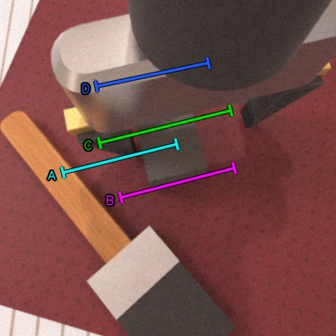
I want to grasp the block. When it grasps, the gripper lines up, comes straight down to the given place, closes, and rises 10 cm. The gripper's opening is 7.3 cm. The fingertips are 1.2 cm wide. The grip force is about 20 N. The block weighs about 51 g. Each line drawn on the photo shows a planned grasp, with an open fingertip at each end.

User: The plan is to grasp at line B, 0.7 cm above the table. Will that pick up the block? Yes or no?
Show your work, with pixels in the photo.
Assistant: Open fingertips: (120, 197) and (234, 168)
Way in: clear.
The fingers overlap it by 2.6 cm from their tips.
Width at the pads: 3.1 cm
Once gripped, the pads press on it head-on.
Weight: about 51 g
Center of mass: (166, 139), 2.5 cm horizontally from the middle of where it's gripped
The pads can hold that.
Answer: Yes
